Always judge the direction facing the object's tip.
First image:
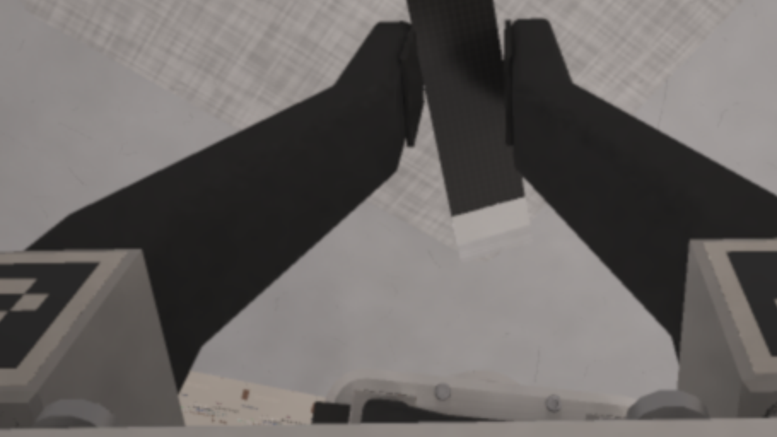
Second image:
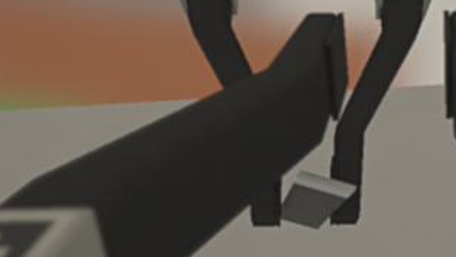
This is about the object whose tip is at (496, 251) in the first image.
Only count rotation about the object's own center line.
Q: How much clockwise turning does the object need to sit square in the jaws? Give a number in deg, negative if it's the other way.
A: -16
